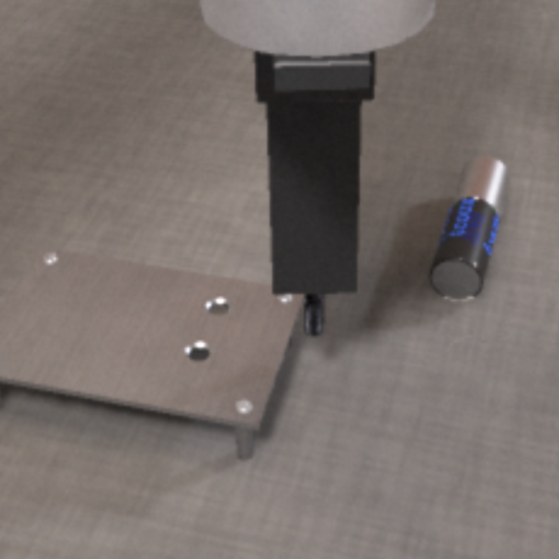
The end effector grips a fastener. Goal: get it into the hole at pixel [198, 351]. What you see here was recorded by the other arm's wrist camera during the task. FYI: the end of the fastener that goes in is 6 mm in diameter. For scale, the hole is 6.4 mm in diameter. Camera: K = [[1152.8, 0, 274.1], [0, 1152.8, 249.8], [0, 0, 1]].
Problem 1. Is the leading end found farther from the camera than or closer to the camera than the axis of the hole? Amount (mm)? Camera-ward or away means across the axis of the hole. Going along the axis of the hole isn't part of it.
0.9 mm closer
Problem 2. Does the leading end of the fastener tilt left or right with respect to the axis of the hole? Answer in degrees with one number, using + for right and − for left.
0
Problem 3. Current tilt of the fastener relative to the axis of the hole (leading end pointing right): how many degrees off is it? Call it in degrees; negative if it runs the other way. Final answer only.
0
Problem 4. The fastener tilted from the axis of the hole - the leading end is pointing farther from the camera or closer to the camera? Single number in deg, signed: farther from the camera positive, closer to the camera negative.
0
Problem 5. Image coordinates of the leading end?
(313, 330)
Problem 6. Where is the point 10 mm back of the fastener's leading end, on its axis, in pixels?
(314, 304)
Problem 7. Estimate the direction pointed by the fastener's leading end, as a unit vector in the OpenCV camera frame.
[0.00, 0.79, 0.62]
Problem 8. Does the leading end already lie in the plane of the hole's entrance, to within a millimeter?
no
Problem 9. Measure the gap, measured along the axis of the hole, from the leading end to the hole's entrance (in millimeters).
9.0
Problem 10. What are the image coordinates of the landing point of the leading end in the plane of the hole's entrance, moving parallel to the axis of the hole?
(312, 352)
